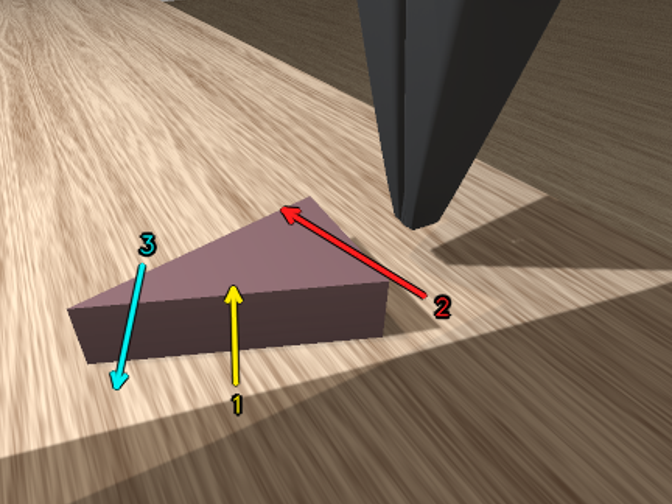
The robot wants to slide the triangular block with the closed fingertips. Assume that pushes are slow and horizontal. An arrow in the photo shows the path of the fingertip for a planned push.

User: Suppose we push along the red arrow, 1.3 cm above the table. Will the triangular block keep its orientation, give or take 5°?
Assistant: No
